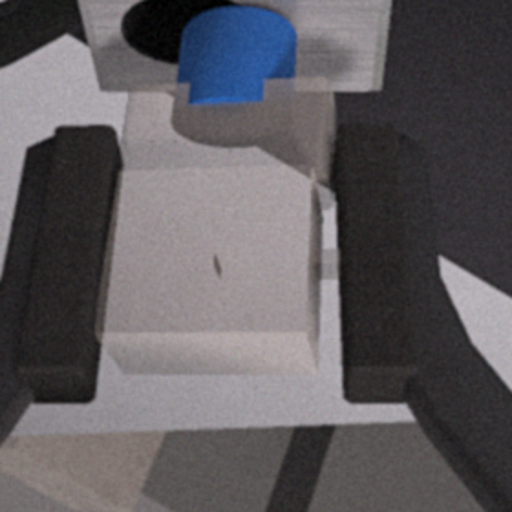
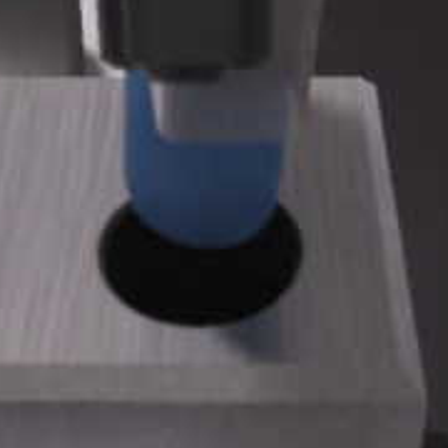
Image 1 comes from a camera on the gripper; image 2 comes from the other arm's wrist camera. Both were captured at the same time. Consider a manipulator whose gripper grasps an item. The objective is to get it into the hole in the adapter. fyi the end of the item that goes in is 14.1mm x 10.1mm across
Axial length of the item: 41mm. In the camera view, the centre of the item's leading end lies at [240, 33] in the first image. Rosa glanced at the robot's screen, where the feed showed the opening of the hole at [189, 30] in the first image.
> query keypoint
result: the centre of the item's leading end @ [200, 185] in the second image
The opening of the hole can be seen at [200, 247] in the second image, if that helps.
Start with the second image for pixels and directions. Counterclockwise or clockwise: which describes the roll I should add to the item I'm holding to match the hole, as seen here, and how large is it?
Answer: Clockwise, 7°.
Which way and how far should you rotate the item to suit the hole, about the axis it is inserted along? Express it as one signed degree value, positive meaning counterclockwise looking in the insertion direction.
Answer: -7°
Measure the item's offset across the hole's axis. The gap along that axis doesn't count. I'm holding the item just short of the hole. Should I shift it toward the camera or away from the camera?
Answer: I should shift it toward the camera.
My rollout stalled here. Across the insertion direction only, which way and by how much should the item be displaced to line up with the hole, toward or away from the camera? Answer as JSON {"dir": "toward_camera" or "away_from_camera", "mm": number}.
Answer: {"dir": "toward_camera", "mm": 6.2}
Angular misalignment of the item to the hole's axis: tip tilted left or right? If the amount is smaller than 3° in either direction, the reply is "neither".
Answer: left
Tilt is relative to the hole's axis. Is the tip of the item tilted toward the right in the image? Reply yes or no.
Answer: no
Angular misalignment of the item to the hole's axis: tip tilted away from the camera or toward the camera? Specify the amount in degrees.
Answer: away, 3°
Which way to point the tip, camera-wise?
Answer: Toward the camera.
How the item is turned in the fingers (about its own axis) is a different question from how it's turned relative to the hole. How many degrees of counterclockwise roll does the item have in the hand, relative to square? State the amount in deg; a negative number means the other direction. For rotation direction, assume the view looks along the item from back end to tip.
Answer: 8
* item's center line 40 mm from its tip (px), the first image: [210, 340]
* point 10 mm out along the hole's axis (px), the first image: [184, 92]
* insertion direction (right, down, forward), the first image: [0.00, -0.81, 0.59]
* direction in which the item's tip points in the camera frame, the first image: [0.05, -0.85, 0.53]
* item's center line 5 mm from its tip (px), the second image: [204, 117]
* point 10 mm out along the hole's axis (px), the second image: [198, 97]
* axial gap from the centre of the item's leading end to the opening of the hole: 0.6 mm
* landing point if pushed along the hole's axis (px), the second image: [200, 194]
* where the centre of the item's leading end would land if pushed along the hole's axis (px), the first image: [240, 29]
